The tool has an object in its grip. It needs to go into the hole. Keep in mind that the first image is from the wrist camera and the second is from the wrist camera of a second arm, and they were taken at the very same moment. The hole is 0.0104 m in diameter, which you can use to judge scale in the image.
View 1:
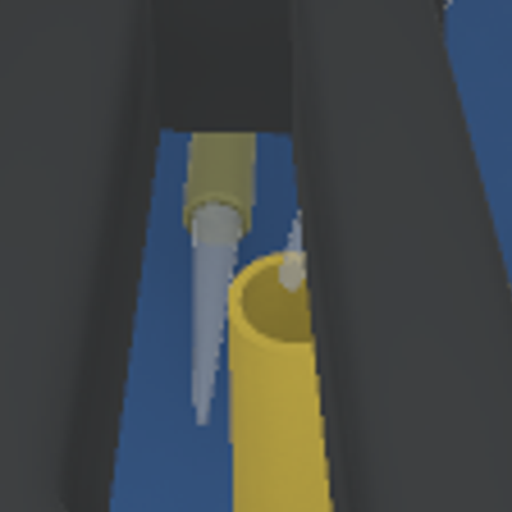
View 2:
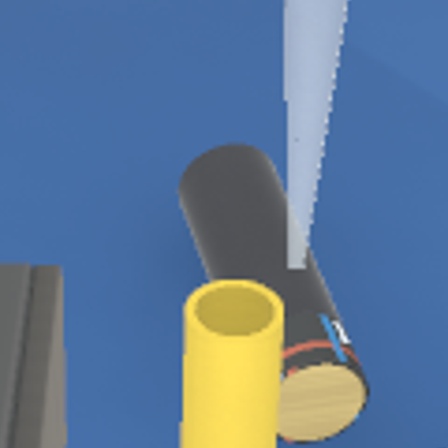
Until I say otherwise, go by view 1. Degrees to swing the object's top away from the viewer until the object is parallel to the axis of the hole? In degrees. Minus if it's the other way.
-7

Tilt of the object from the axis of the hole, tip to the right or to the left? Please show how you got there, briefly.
Tip at [288, 282]
10 mm back along its center line: [325, 192]
If it were straight, that would be at [287, 195]
The difference has a component of 38.2 px to the right
At about 11.41 px/mm, that's 38.2 / 11.41 = 3.3 mm
Its top leans asin(3.3 / 10) = 19° that way, so its tip points to the left
So: Left

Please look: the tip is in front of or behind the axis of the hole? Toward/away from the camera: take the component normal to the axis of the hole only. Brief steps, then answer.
View 1: tip at [288, 282], hole at [293, 301]
View 2: tip at [295, 267], hole at [234, 310]
Let g be the gap along the axis, d the offset away from view 1's camera, and s the offset to the right in view 1
s ≈ -0.5 mm
In view 1 it looks 1.6 mm out along the axis: 0.7 g + 0.71 d = 1.6
In view 2 it looks 7.4 mm across the axis (right is positive): -0.92 d + 0.39 s = 7.4
Solving: g = 10.7 mm, d = -8.3 mm
So: In front

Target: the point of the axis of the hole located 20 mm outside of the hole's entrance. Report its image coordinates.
[292, 138]

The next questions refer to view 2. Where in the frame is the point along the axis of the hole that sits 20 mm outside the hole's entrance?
[240, 188]

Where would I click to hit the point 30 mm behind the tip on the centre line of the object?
[313, 33]

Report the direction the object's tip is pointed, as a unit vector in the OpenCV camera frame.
[-0.03, 0.93, 0.36]

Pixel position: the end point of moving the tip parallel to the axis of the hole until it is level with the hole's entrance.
[291, 331]

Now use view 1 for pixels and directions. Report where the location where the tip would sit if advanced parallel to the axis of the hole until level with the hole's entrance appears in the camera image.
[289, 369]

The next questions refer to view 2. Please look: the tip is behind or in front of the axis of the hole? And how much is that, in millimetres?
In front, 3.6 mm

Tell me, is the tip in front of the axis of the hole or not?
Yes
